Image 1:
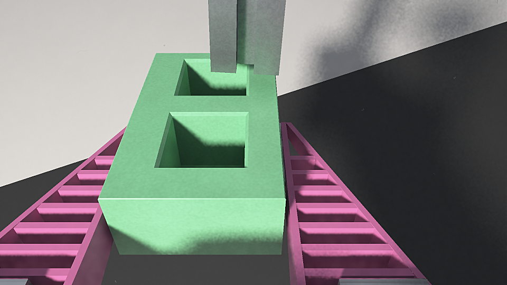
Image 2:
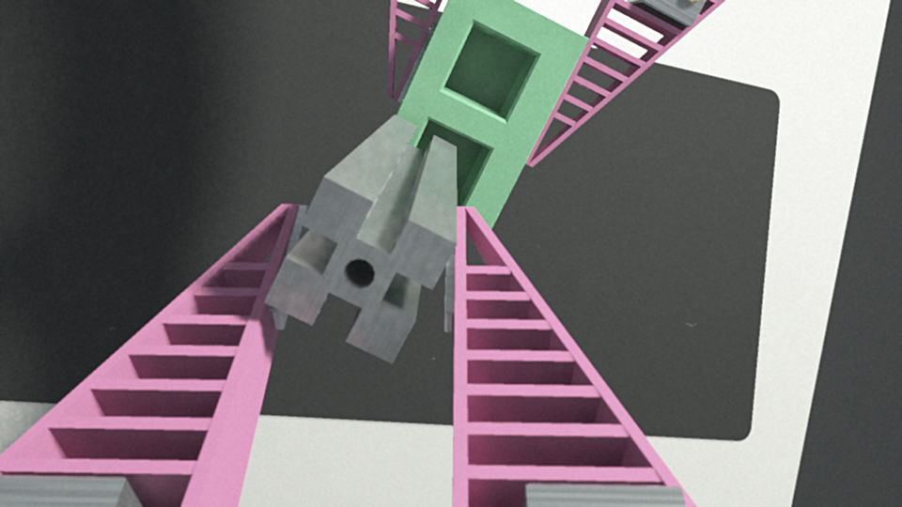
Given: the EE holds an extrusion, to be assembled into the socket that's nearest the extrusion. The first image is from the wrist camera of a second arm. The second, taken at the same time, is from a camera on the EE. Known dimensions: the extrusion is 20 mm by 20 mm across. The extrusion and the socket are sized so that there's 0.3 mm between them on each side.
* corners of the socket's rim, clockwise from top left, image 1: (186, 60), (247, 60), (246, 94), (177, 94)
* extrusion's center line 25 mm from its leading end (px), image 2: (404, 174)
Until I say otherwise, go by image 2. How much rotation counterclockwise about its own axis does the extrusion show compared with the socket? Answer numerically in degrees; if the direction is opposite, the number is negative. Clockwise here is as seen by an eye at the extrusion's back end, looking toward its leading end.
-2
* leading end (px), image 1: (246, 56)
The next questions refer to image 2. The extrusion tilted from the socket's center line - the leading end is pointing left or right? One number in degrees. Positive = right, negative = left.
2
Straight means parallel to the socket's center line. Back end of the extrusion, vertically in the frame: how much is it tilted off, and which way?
2°, up
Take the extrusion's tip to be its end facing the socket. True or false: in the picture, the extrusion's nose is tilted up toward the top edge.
False
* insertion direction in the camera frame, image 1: [0.00, 0.76, 0.65]
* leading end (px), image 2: (410, 161)
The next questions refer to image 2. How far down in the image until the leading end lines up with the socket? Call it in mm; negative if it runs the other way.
2.3
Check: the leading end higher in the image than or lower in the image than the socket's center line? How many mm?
2.3 mm higher
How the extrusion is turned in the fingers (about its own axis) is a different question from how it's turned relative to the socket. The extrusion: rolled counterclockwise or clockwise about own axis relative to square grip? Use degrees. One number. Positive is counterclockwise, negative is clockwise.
-27
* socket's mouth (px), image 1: (214, 76)
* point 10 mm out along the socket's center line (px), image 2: (445, 171)
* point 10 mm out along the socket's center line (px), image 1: (212, 47)
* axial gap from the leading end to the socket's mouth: 5.6 mm
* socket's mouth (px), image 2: (445, 165)
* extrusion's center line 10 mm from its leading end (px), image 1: (247, 26)
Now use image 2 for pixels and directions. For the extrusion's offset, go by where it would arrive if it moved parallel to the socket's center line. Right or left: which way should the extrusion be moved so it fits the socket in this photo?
right
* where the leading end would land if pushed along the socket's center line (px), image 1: (246, 72)
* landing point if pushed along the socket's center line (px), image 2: (411, 158)
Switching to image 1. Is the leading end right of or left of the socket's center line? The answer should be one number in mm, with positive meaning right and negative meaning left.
10.4
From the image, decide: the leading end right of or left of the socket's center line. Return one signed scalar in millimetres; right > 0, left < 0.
10.4
